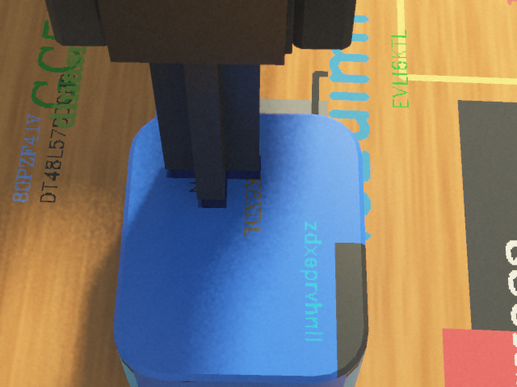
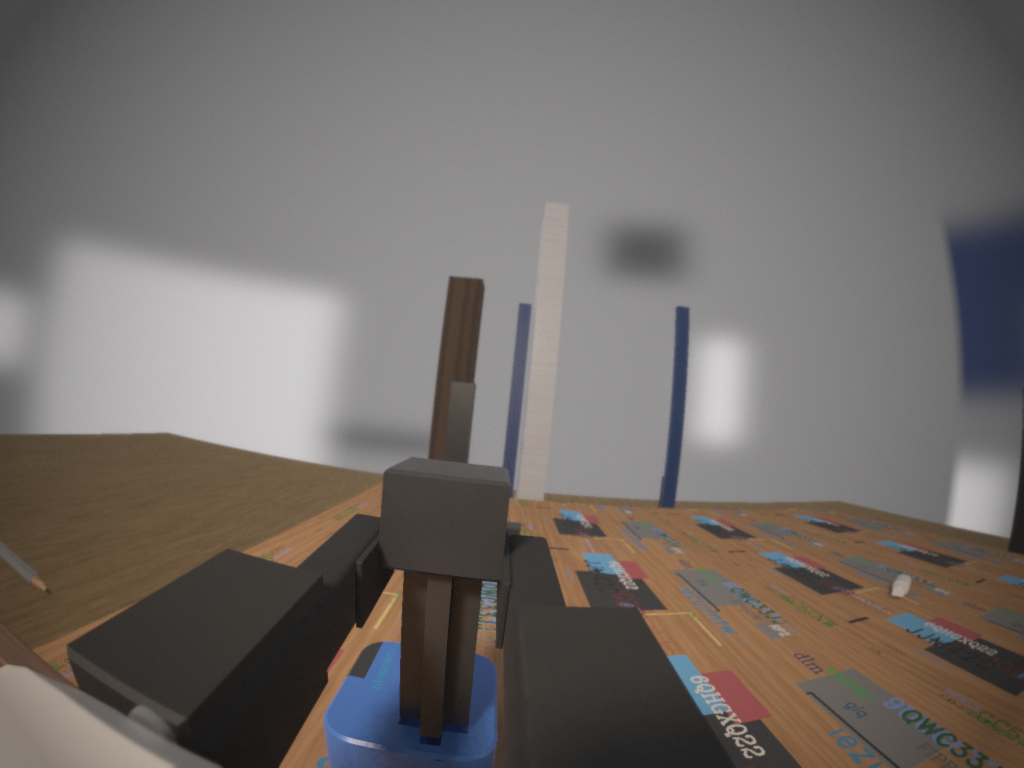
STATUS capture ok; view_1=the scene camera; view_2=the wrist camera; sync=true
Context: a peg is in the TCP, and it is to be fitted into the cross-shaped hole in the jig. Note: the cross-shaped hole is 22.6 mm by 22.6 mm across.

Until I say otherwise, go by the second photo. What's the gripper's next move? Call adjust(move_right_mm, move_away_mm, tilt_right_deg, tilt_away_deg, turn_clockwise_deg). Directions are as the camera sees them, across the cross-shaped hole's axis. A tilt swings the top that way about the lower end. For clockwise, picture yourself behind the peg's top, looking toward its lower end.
adjust(-0.2, 0.1, 0, 0, 0)
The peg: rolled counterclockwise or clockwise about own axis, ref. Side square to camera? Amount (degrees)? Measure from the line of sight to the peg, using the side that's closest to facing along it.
clockwise, 5°
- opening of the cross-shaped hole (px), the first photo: (213, 166)
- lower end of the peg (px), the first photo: (212, 158)
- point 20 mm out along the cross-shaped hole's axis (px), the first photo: (210, 121)
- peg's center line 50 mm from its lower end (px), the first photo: (203, 27)
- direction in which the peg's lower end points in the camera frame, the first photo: [-0.01, 0.48, 0.88]
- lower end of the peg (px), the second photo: (434, 716)
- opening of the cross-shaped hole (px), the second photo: (433, 723)
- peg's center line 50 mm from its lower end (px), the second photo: (443, 585)
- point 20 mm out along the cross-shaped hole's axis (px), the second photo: (436, 678)
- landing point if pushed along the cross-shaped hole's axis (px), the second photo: (434, 723)
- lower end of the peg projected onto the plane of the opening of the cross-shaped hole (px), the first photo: (213, 166)
